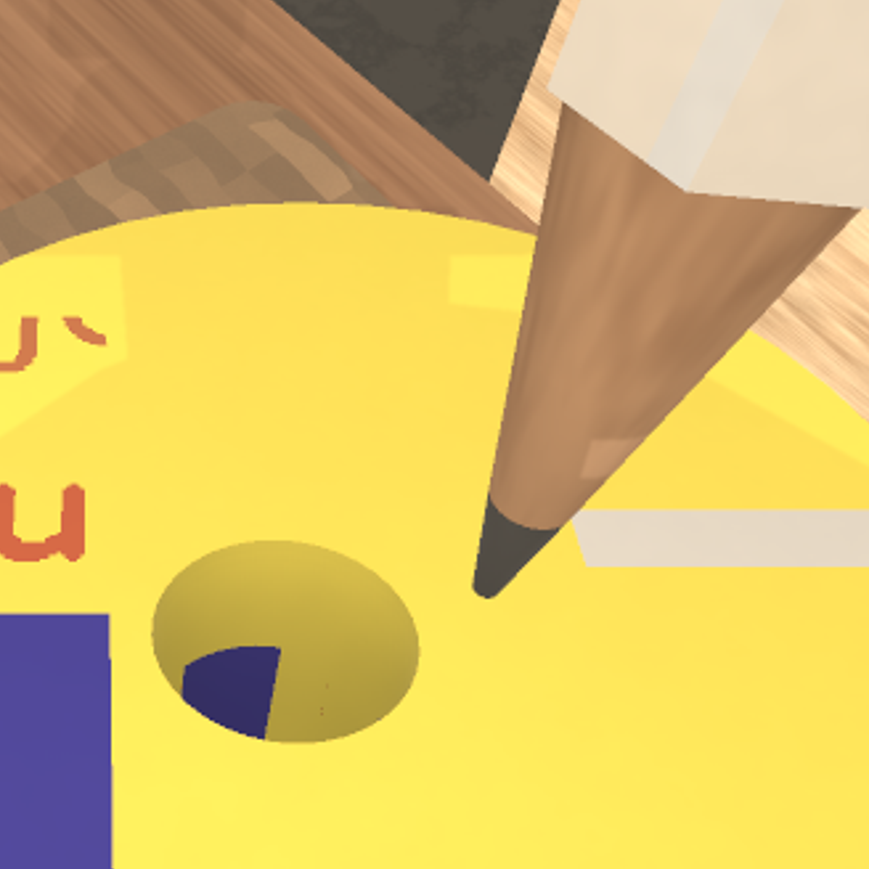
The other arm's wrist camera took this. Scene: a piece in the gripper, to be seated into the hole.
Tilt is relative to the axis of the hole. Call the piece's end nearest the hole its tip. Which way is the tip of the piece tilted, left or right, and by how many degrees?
Left, 5 degrees
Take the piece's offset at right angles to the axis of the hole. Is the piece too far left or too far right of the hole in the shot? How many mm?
Right, 7 mm
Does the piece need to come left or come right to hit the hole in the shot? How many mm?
Left, 7 mm
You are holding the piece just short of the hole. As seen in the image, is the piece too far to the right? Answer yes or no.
Yes
